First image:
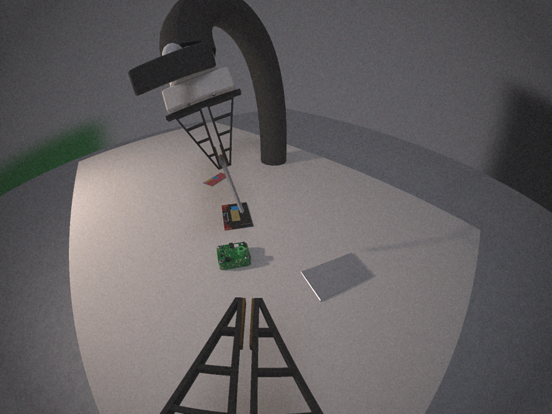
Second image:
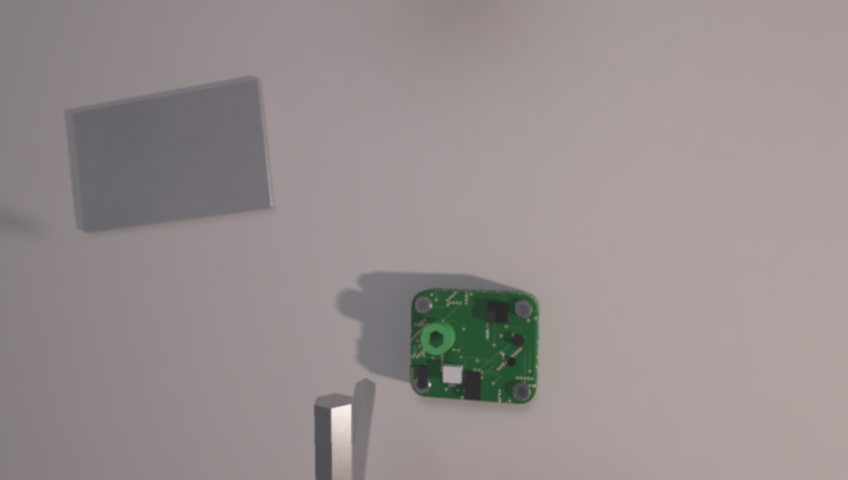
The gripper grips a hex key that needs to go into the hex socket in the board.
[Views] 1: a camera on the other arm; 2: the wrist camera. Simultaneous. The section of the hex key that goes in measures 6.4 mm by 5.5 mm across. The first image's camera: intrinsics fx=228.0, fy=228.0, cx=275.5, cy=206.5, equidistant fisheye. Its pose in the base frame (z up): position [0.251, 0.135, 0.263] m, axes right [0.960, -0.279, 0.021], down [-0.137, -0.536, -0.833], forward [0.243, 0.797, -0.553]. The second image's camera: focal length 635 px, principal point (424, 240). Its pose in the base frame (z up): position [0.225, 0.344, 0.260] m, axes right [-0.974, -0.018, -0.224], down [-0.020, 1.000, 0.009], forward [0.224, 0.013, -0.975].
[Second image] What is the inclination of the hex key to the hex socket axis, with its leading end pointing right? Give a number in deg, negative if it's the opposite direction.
-15
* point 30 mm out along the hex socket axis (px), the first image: (239, 233)
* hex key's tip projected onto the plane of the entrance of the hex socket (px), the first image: (245, 246)
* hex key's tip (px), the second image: (365, 388)
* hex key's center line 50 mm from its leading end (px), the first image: (229, 179)
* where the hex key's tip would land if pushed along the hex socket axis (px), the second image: (418, 348)
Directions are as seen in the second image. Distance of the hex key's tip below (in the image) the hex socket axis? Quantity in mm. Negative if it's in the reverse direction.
3.7
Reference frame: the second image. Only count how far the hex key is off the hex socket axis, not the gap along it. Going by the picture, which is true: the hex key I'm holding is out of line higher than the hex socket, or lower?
lower
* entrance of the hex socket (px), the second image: (435, 339)
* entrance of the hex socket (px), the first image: (241, 248)
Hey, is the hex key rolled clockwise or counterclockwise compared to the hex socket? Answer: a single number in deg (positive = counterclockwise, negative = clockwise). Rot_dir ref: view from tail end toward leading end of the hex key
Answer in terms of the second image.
0
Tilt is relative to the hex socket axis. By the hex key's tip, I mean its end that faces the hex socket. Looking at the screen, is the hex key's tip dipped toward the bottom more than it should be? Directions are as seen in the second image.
No
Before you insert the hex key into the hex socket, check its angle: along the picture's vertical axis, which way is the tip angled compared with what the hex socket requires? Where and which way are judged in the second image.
Up
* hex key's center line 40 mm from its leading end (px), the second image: (355, 452)
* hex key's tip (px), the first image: (242, 211)
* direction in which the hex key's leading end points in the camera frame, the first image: [0.26, 0.83, 0.50]
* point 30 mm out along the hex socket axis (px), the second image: (417, 353)
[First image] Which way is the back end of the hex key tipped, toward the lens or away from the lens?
Away from the lens
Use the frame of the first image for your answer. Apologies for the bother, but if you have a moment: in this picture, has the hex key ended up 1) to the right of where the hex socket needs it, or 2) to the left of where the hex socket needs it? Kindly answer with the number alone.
1
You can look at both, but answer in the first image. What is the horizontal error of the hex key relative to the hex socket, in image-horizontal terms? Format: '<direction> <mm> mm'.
right 6.3 mm
